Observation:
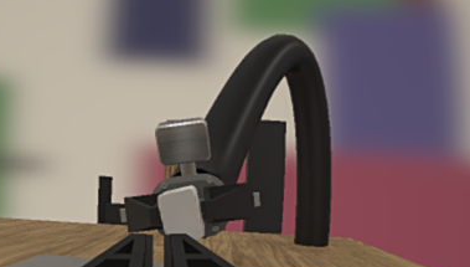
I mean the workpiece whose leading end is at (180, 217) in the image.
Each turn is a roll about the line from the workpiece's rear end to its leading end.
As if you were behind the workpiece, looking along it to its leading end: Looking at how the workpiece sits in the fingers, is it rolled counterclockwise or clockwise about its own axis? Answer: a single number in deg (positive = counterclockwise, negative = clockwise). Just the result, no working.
-6
